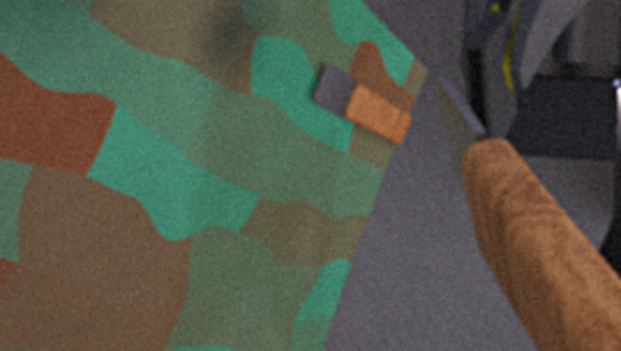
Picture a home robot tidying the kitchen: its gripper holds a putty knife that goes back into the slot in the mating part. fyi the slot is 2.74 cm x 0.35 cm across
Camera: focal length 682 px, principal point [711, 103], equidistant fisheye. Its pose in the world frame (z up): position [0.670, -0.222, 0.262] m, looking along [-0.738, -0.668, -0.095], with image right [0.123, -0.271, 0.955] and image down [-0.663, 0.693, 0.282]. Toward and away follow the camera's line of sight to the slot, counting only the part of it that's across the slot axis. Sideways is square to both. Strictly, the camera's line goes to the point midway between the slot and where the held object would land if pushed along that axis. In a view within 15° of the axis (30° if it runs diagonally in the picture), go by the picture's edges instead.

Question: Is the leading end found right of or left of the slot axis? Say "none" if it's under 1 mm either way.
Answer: left

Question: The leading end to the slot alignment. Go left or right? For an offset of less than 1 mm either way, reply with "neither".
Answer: right

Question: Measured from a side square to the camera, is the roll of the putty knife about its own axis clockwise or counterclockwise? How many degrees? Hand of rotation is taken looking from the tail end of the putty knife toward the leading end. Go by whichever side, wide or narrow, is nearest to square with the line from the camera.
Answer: 19.6° clockwise

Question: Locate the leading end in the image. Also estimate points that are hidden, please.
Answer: [444, 120]

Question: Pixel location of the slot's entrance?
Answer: [477, 102]

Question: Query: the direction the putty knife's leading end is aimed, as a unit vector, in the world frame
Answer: [-0.38, -0.60, -0.71]

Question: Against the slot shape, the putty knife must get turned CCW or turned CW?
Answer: CW

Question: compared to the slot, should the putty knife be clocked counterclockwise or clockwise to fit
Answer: clockwise

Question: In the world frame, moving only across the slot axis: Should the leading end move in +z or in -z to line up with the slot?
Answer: +z

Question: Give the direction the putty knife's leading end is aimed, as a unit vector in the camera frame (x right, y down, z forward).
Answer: [-0.56, -0.36, 0.75]

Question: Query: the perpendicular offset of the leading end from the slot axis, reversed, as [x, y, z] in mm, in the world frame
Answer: [-0.4, -0.9, 4.4]

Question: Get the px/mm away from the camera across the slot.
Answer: 3.6

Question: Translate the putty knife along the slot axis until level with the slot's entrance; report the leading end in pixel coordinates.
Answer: [460, 99]

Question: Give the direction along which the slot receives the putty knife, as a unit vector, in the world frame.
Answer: [-0.39, -0.89, -0.23]

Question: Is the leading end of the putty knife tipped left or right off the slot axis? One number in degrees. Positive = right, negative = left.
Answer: -24.8

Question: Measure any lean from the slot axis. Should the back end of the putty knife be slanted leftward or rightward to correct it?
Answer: It should be slanted leftward.

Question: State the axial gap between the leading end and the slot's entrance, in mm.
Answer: 11.7

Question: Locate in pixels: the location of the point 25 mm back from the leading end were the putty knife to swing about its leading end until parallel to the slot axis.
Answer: [405, 178]
